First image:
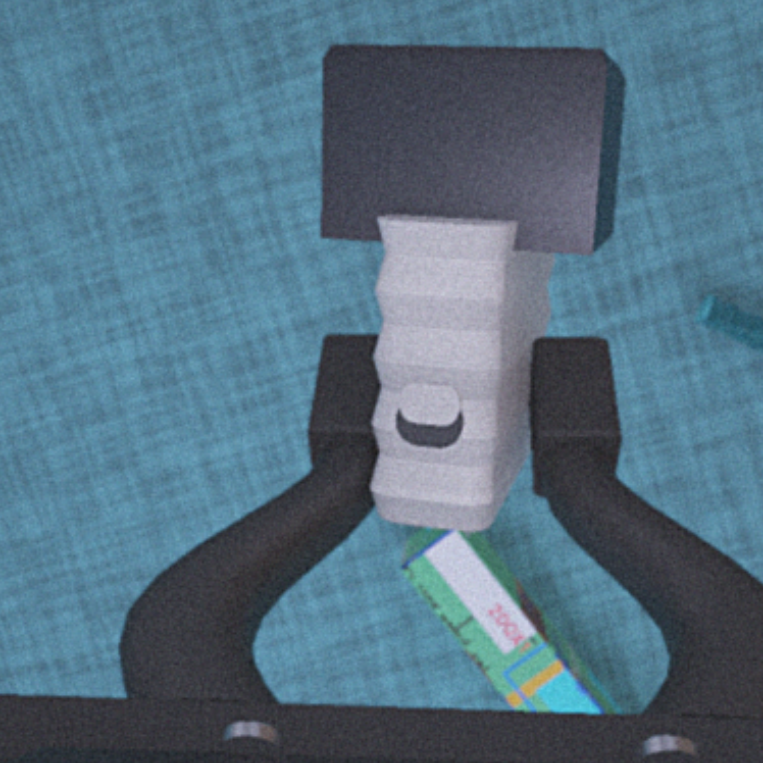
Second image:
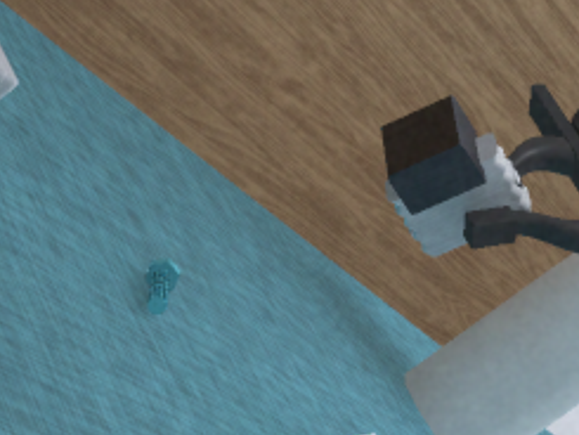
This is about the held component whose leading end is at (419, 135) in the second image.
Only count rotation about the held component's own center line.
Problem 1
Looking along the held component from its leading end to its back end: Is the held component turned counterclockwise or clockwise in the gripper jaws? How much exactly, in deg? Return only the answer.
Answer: 12° clockwise
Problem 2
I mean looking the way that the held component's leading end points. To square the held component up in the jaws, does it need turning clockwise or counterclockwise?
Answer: clockwise
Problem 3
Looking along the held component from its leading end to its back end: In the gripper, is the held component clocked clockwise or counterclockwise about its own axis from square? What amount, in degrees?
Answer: 12° clockwise
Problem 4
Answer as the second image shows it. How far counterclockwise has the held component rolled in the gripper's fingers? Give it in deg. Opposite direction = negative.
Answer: -12
